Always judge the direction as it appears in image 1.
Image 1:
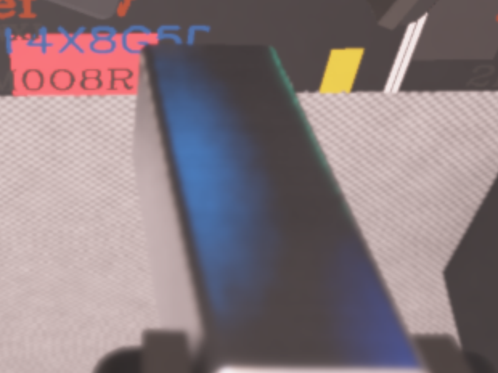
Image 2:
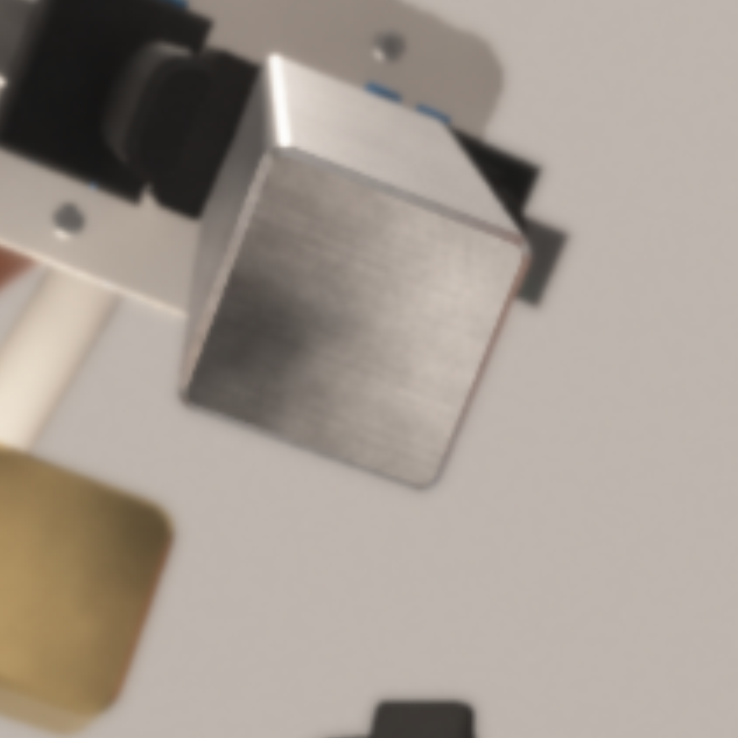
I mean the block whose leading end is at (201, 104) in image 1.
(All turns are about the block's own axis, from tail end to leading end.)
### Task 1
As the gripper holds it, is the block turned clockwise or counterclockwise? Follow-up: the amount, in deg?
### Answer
2.7° clockwise
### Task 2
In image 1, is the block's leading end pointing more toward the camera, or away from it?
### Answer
away
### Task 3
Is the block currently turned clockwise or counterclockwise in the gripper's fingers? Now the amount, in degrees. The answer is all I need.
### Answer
2.7° clockwise
